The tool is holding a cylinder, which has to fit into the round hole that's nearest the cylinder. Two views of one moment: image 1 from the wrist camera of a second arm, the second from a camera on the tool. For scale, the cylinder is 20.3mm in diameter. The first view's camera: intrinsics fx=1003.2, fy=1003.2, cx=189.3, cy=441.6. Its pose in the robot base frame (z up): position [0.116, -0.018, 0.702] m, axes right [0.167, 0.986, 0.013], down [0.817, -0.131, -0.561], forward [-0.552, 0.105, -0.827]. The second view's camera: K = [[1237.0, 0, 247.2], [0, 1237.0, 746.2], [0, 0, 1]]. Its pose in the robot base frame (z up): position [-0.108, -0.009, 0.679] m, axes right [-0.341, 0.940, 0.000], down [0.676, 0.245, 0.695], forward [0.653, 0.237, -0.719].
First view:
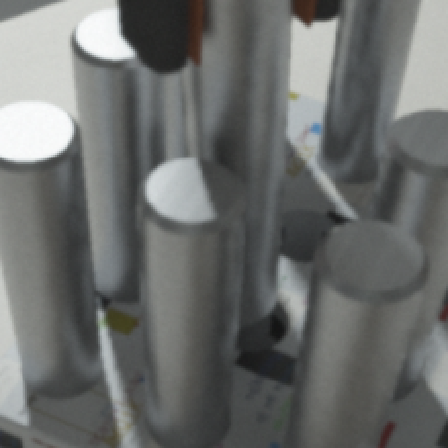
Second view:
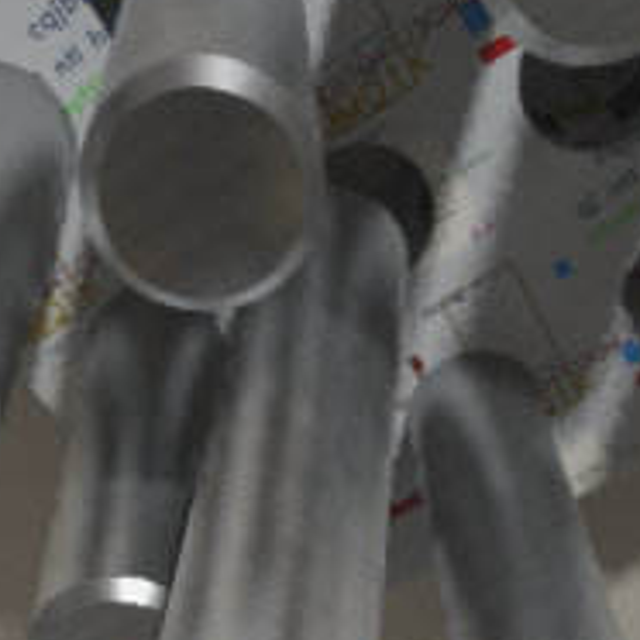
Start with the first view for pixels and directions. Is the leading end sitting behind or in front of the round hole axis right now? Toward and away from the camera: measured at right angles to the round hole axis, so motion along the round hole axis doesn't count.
In front
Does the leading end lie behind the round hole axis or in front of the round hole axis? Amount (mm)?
3 mm in front
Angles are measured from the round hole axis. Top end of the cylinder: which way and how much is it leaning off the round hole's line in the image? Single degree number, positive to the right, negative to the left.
-2.6°
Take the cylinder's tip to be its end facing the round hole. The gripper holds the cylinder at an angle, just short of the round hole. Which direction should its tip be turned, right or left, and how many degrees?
Left, 2.6 degrees
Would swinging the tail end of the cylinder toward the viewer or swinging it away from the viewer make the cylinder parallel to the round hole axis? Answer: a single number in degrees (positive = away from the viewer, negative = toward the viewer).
8.5
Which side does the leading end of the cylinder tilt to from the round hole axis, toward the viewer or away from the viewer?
Away
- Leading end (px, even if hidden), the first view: [236, 295]
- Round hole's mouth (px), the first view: [249, 321]
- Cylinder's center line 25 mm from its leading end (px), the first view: [235, 232]
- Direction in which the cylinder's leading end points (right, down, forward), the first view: [0.05, 0.44, 0.90]
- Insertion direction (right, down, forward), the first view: [-0.01, 0.56, 0.83]
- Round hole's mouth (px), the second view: [360, 221]
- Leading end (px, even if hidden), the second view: [330, 256]
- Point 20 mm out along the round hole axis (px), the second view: [370, 282]
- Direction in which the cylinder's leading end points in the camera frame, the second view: [0.12, -0.75, 0.64]
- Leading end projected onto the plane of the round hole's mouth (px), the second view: [326, 220]
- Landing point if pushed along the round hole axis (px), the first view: [233, 327]
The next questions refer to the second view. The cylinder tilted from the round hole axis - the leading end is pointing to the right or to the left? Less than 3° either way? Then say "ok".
Right
